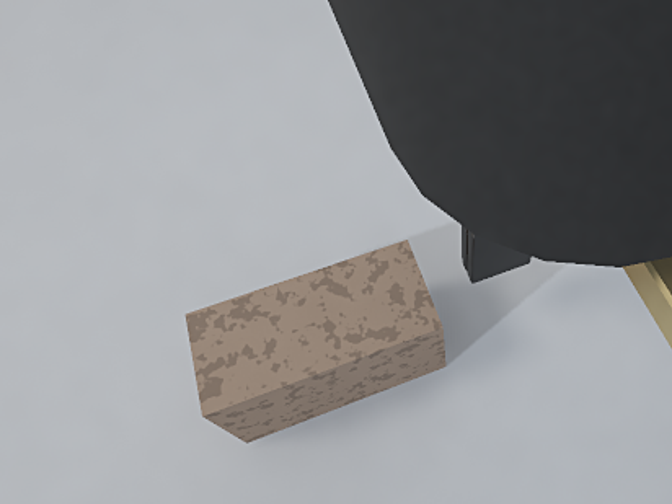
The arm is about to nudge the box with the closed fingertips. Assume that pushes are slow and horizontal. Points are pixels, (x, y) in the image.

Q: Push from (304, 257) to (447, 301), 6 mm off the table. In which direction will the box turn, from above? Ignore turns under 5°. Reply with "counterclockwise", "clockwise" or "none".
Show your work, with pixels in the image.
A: In the image, it goes mostly right.
The center of mass is at (326, 342). Projected to the push's height, it's at (332, 354).
The push's line passes above the center of mass.
Pushing right, above the center of mass, turns it clockwise.
Answer: clockwise
